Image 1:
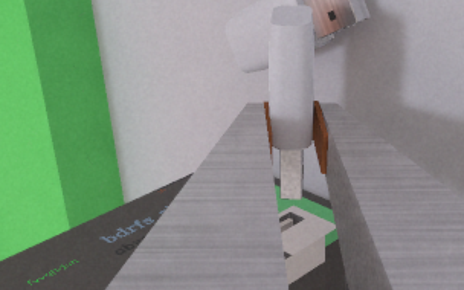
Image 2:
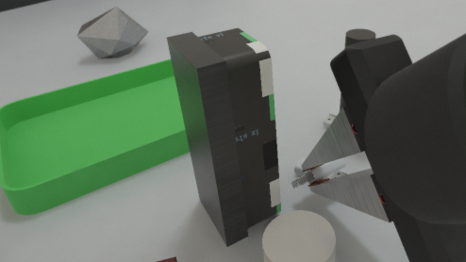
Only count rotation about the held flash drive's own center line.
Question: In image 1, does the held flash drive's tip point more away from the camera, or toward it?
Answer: away
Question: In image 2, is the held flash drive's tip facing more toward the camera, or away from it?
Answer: toward
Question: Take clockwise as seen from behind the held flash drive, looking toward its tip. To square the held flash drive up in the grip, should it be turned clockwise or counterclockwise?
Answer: counterclockwise
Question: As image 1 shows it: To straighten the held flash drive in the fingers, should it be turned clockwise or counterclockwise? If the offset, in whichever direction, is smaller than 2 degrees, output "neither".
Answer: counterclockwise
